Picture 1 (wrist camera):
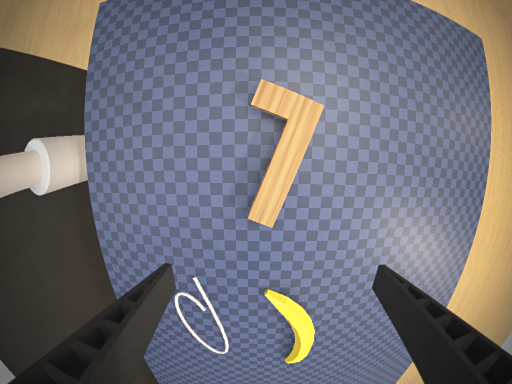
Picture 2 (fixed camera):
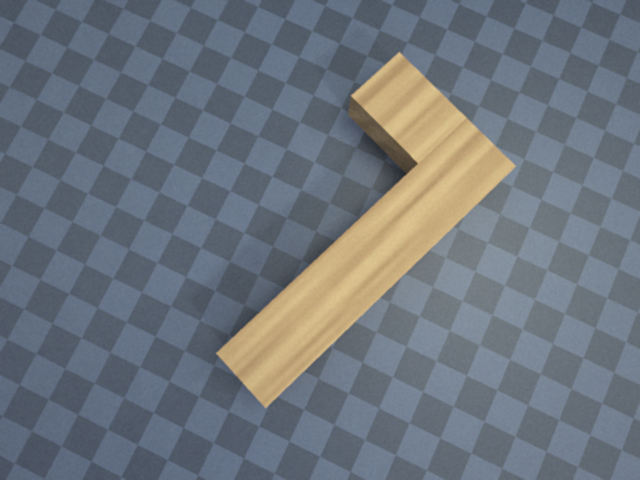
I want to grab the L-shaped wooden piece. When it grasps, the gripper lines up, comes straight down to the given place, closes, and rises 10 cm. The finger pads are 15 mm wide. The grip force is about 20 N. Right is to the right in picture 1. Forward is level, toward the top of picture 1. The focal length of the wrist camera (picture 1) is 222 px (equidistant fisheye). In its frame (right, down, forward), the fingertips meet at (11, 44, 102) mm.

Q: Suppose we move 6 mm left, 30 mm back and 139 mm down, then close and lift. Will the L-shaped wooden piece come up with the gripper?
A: No

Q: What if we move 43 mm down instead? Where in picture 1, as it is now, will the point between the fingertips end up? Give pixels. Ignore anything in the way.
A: (273, 243)

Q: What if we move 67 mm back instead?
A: (272, 357)

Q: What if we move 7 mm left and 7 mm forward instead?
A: (264, 271)

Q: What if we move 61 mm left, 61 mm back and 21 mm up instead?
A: (172, 369)

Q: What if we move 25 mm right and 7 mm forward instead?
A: (330, 268)

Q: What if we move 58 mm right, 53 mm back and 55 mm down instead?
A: (338, 290)

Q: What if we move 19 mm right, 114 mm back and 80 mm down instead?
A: (286, 321)

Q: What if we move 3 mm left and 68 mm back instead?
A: (267, 358)
